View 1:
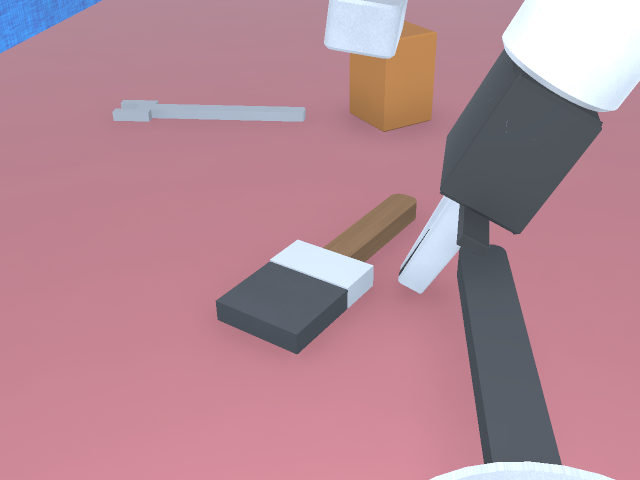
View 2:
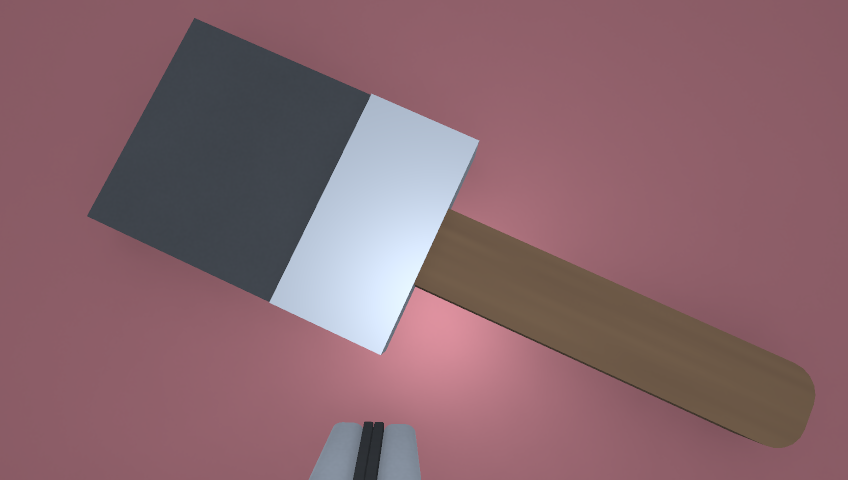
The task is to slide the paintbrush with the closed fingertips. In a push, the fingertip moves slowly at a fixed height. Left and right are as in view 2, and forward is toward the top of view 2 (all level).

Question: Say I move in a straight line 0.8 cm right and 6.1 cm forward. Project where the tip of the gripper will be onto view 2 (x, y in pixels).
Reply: (414, 170)

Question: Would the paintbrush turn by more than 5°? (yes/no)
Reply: no
